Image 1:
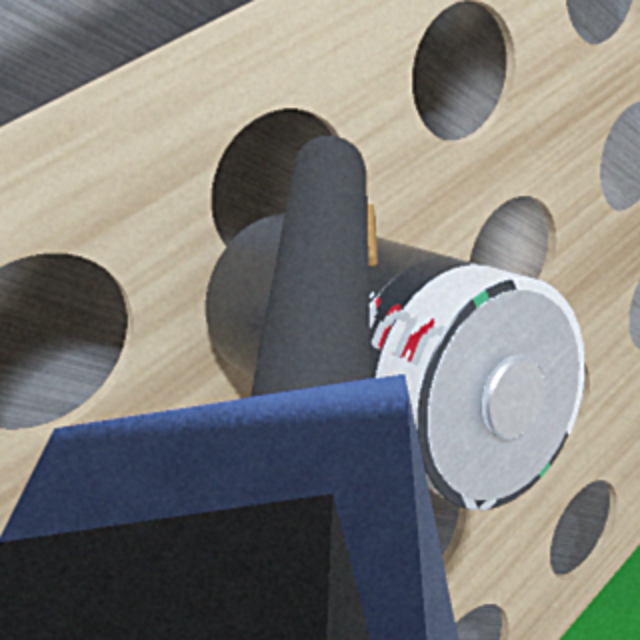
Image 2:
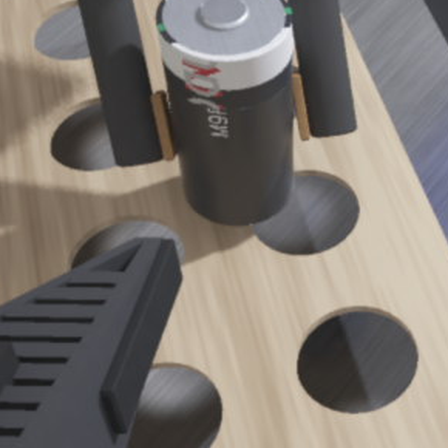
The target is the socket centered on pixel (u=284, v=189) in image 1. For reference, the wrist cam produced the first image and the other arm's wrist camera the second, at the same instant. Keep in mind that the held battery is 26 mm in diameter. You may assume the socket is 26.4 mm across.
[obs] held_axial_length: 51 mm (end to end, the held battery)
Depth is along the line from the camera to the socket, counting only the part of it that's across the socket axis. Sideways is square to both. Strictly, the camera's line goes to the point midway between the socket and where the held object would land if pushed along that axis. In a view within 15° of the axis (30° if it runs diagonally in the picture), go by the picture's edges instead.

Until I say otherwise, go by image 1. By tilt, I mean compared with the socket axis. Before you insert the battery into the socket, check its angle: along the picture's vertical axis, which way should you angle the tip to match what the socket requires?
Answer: Up
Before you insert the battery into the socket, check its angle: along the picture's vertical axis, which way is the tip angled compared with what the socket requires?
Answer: Down
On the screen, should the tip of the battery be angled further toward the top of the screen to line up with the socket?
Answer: Yes
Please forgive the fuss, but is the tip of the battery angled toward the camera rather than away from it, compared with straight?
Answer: No
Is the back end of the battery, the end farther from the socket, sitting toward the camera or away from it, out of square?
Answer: Toward the camera
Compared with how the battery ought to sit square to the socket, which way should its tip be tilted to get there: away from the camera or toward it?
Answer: Toward it
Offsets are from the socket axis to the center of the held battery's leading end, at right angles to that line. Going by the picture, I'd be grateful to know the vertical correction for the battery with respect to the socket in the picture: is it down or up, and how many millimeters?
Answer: Up, 15 mm
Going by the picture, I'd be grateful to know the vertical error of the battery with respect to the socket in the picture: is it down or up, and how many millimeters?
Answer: Down, 15 mm
